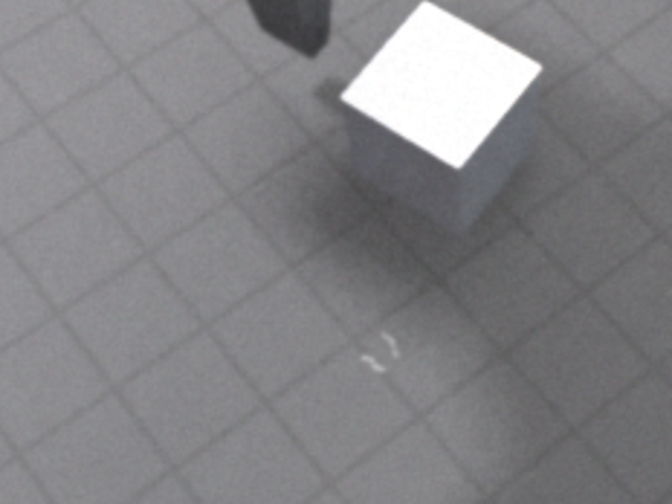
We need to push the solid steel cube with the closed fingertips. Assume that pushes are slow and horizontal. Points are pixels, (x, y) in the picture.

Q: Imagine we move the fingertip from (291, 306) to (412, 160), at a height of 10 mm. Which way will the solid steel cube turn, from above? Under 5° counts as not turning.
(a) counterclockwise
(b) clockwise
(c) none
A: c

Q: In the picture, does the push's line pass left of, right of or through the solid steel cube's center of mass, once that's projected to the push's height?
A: Through it

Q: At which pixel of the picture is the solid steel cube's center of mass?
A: (443, 120)

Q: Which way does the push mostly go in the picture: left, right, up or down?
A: up
